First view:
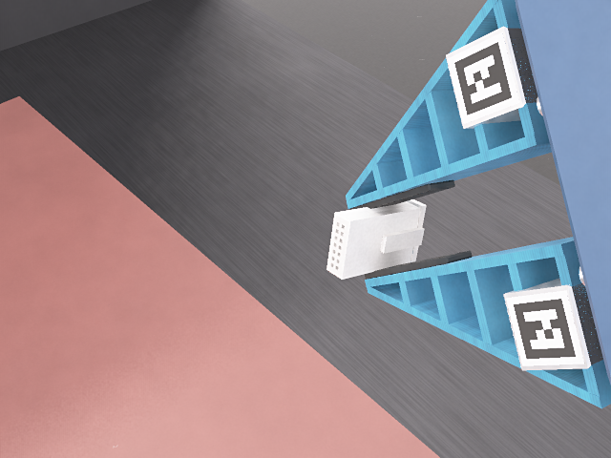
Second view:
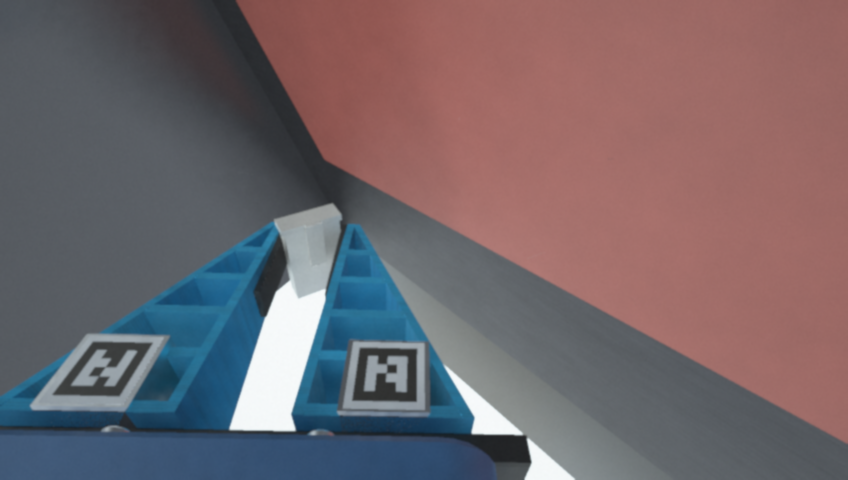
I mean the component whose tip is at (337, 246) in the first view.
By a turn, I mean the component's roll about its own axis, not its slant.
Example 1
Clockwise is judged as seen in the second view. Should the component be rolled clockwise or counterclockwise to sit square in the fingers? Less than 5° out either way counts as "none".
clockwise
